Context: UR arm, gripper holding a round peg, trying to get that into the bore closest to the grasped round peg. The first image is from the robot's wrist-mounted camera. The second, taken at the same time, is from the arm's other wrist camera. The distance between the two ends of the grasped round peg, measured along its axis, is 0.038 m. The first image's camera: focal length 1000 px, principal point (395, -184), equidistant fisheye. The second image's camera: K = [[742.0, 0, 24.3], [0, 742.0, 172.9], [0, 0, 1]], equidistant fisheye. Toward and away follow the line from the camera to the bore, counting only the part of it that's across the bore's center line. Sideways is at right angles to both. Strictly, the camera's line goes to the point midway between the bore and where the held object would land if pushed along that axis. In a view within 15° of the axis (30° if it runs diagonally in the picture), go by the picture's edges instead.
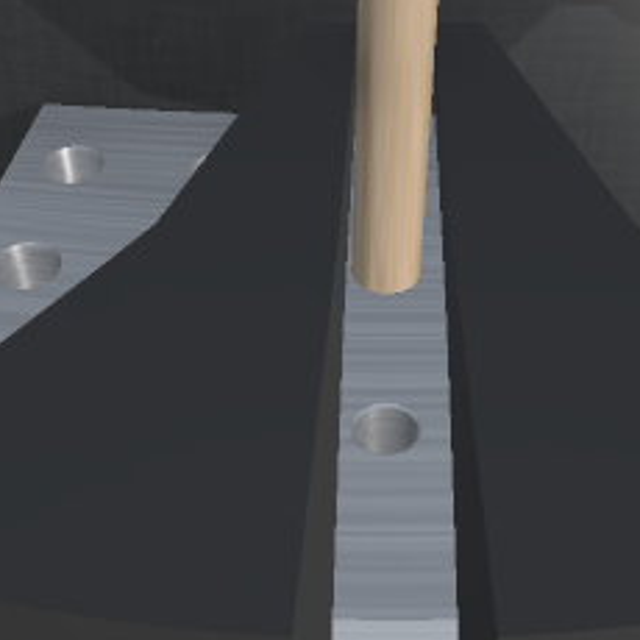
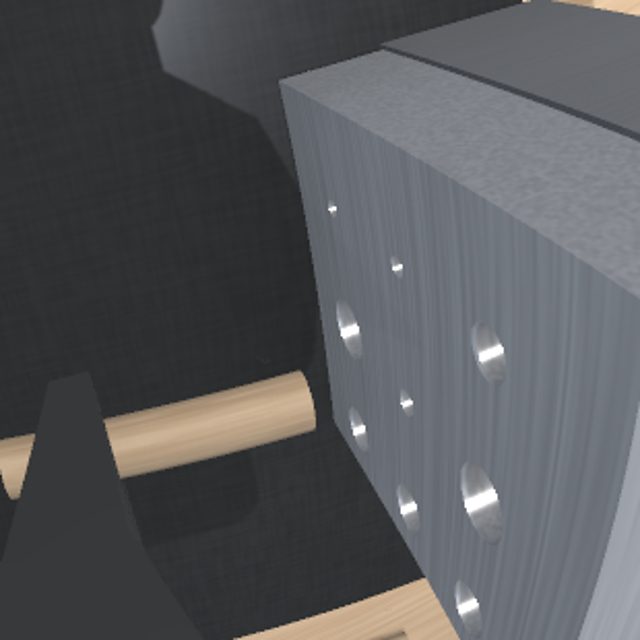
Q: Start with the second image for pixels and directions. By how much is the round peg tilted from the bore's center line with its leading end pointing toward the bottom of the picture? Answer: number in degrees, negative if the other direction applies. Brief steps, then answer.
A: Leading end at (306, 400)
30 mm back along its center line: (68, 457)
If it were straight, that would be at (71, 469)
The difference has a component of 12.0 px toward the top of the picture
At about 7.94 px/mm, that's 12.0 / 7.94 = 1.5 mm
Its back end leans asin(1.5 / 30) = 3° that way, so its leading end points toward the bottom of the picture
=> 3
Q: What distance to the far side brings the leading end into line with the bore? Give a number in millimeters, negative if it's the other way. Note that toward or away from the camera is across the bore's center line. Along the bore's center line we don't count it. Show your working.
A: The second image: leading end at (306, 400), bore at (488, 353)
The first image: leading end at (385, 271), bore at (386, 428)
Let g be the gap along the axis, d the offset away from the second image's camera, and s the offset downward in the second image
s ≈ -2.8 mm
In the second image it looks 22.9 mm out along the axis: 0.91 g + 0.42 d + 0.01 s = 22.9
In the first image it looks 0.1 mm across the axis (right is positive): -0.63 d - 0.77 s = 0.1
Solving: g = 23.7 mm, d = 3.3 mm
=> -3.3
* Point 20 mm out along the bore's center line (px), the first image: (385, 320)
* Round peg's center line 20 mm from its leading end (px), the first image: (392, 126)
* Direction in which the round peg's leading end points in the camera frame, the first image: [-0.04, 0.97, 0.25]
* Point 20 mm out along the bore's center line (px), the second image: (346, 410)
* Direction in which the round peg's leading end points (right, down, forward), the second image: [0.97, -0.24, -0.10]
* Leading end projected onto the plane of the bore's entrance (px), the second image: (471, 337)
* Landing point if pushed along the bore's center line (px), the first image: (386, 403)
